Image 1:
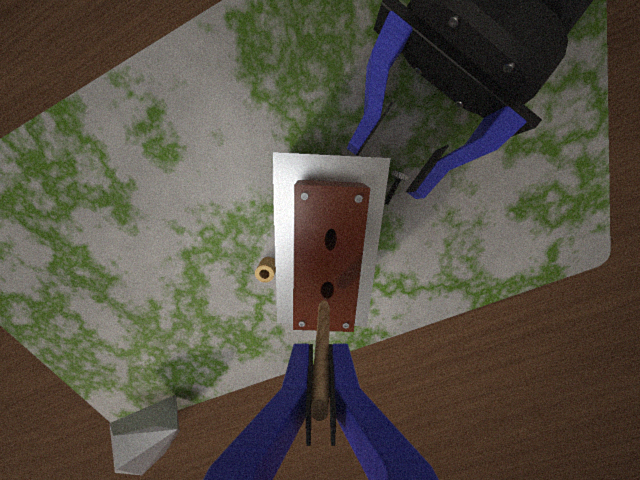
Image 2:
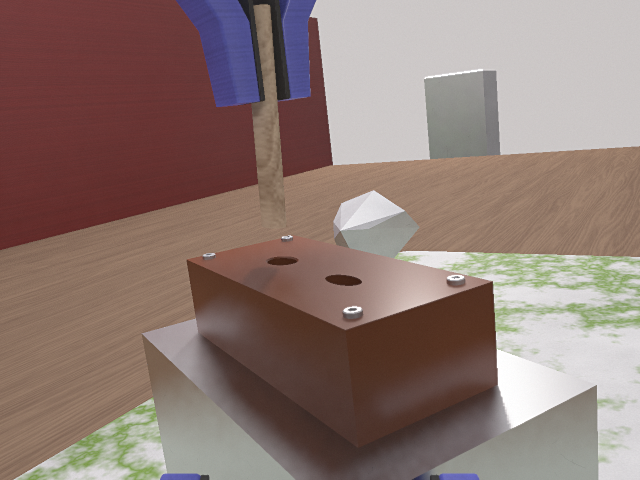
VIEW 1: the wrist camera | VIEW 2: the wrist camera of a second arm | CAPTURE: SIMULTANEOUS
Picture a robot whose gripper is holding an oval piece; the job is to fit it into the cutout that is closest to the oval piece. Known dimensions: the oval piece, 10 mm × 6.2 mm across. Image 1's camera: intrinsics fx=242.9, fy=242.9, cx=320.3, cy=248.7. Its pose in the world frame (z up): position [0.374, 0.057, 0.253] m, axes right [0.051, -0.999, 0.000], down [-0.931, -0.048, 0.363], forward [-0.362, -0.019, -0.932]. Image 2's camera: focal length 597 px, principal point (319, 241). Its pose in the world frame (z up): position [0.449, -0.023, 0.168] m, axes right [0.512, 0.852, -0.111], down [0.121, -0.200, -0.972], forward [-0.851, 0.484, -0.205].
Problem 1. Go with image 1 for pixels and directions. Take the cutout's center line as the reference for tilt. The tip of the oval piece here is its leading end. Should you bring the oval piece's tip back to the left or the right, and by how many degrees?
The left, 2°
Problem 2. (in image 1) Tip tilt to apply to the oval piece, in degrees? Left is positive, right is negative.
+2°
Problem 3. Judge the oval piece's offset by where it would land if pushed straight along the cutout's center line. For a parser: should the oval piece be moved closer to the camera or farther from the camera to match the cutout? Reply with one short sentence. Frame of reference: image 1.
It should be moved closer to the camera.
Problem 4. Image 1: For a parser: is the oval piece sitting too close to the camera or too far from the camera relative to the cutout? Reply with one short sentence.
It is too far from the camera.
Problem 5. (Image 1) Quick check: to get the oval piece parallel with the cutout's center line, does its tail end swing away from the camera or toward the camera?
away
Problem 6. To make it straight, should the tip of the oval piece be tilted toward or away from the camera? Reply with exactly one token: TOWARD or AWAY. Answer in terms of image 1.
TOWARD
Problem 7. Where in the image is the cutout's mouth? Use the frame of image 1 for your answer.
(327, 290)
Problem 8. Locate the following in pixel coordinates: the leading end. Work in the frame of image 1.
(323, 308)
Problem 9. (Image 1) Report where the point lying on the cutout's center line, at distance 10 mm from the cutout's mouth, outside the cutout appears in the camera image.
(327, 300)
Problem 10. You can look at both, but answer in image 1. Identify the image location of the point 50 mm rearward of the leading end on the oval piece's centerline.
(320, 384)
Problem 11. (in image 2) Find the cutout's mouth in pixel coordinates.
(281, 260)
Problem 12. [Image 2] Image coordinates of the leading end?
(274, 225)
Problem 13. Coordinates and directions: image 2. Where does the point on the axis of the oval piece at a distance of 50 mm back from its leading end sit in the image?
(259, 45)
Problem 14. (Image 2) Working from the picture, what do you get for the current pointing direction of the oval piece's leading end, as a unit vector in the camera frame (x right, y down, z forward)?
[0.06, 0.98, 0.21]
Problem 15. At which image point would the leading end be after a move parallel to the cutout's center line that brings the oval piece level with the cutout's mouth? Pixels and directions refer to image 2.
(278, 256)
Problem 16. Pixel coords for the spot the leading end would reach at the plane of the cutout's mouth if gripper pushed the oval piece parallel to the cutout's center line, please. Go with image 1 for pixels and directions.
(323, 299)
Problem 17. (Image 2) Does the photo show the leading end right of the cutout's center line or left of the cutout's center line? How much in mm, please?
left, 0.9 mm
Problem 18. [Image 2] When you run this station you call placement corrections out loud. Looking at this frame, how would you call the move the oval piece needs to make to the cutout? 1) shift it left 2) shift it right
2
